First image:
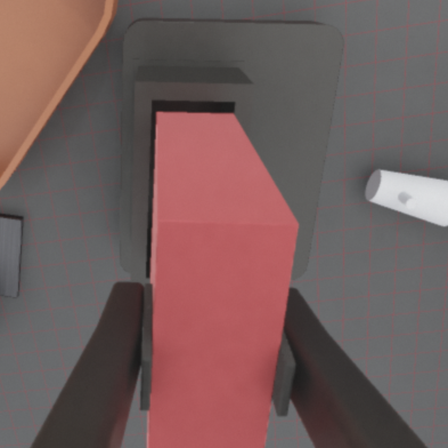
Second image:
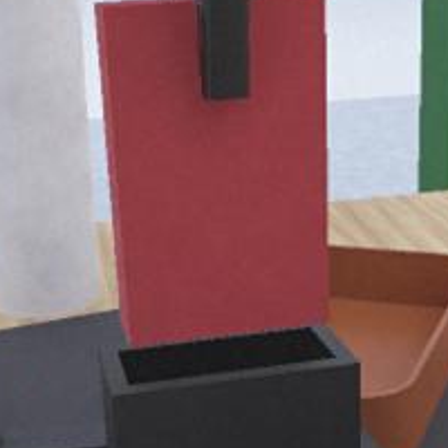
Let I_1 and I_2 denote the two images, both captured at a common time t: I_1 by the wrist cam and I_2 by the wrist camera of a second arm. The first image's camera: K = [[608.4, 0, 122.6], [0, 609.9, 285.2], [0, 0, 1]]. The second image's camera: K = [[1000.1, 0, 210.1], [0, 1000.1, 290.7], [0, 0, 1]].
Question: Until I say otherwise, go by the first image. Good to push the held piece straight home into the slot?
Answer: Yes. It's lined up and straight, so push it straight in.
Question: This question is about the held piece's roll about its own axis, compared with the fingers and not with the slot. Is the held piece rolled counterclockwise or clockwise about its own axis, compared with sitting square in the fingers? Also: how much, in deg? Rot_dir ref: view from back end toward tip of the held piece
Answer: 0 degrees
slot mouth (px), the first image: (187, 196)
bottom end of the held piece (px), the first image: (188, 206)
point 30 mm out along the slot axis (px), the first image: (192, 230)
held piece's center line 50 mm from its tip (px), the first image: (199, 277)
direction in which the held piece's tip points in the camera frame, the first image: [0.05, -0.44, 0.89]
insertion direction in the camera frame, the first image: [0.05, -0.44, 0.89]
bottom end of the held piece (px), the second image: (222, 321)
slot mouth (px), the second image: (224, 354)
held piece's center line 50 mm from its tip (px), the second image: (214, 147)
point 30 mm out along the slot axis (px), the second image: (219, 255)
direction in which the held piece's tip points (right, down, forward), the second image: [0.05, 0.94, 0.33]
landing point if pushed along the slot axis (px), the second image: (224, 354)
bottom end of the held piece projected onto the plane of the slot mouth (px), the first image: (187, 196)
